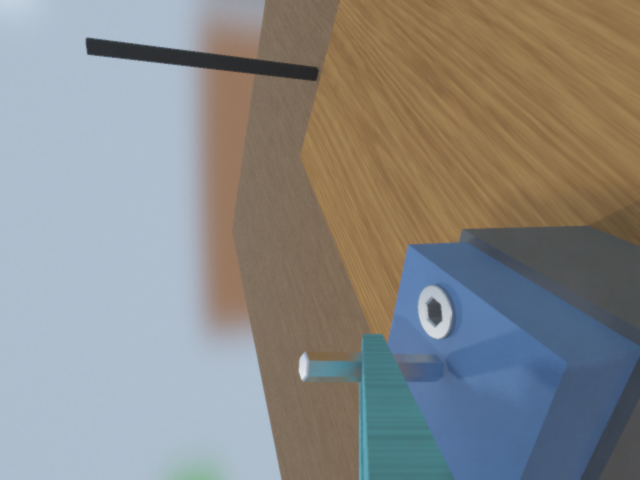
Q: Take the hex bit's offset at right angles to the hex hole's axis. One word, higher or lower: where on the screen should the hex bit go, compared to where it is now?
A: higher

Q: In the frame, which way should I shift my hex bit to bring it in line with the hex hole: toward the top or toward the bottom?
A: top

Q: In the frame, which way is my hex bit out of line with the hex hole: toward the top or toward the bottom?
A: bottom

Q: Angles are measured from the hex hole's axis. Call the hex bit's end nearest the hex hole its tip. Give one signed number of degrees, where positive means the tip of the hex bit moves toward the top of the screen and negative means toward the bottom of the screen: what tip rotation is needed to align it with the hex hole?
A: 8
